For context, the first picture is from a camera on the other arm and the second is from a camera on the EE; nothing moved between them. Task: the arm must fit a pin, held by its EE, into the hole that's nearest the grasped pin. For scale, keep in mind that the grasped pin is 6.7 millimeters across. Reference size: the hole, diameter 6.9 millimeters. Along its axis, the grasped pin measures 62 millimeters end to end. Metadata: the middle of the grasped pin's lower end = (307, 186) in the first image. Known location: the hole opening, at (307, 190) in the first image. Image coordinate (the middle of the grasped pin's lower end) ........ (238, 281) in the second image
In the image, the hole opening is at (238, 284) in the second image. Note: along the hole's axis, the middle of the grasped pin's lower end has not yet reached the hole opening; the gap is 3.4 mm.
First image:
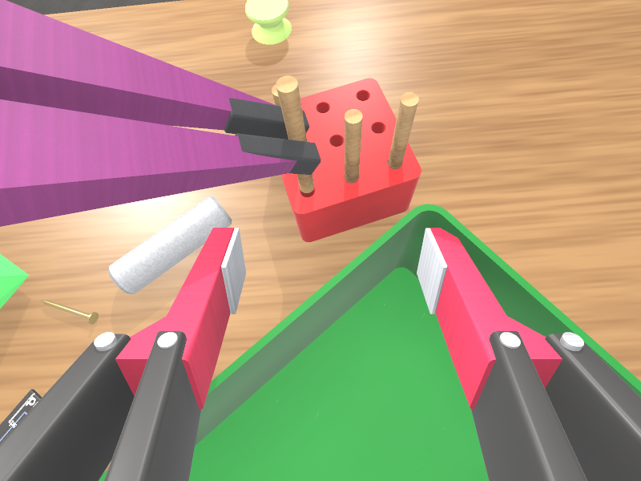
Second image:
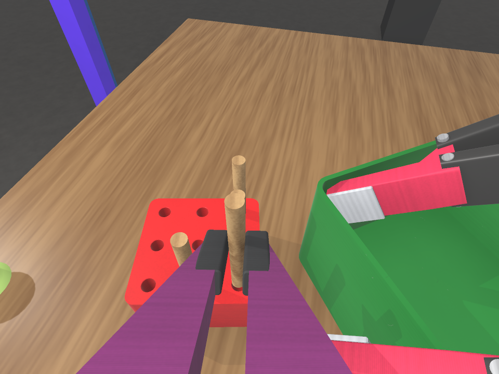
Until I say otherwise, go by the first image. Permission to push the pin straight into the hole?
Yes. It's lined up and straight, so slide it straight in.
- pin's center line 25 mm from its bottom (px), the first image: (300, 155)
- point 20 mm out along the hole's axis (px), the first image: (302, 167)
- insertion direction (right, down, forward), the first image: [0.06, 0.36, 0.93]
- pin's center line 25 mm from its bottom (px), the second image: (237, 255)
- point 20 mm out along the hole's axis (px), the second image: (237, 265)
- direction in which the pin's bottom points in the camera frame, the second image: [-0.02, 0.66, 0.75]
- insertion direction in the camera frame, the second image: [-0.02, 0.66, 0.75]
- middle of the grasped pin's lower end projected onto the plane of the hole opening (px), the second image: (238, 283)
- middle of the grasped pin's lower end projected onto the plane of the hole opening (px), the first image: (307, 190)
